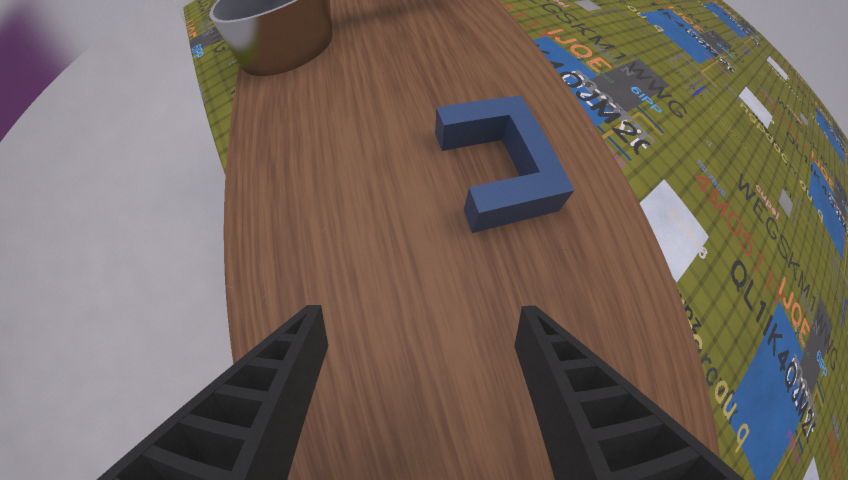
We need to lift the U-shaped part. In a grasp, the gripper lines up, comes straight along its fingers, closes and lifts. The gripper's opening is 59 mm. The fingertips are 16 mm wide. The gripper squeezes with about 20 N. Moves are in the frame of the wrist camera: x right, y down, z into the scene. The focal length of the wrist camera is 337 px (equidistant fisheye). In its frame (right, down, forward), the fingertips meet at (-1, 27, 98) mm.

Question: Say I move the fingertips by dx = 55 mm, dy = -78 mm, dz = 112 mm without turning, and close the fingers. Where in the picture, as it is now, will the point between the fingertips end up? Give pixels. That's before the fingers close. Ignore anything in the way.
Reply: (508, 160)

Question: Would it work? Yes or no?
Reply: No

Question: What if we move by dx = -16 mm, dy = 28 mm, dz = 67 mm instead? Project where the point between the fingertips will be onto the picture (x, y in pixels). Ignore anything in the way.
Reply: (391, 346)
